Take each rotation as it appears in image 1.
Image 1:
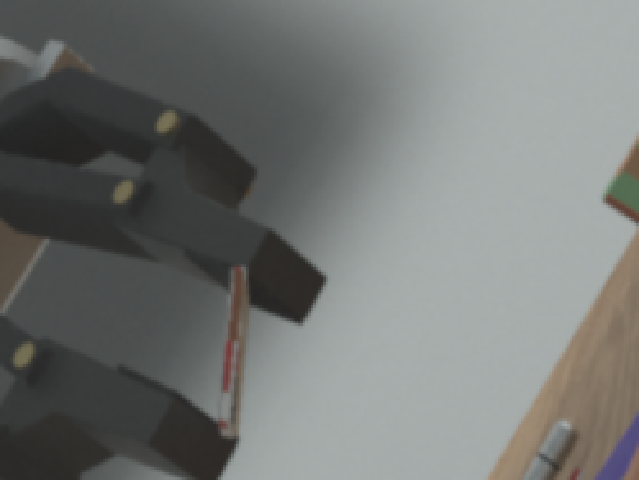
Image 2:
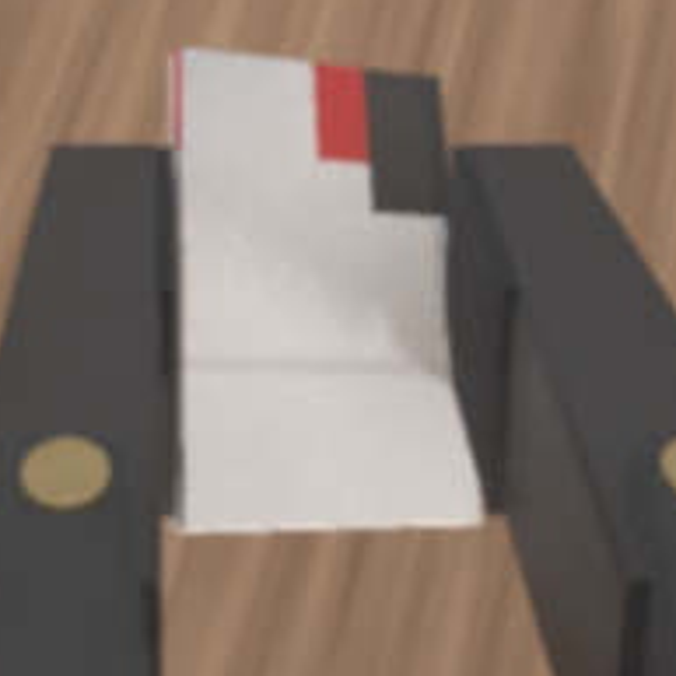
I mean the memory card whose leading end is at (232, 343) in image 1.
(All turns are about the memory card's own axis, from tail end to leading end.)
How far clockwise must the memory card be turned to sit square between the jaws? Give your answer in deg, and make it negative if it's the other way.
+25
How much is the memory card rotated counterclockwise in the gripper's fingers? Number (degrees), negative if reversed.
+25
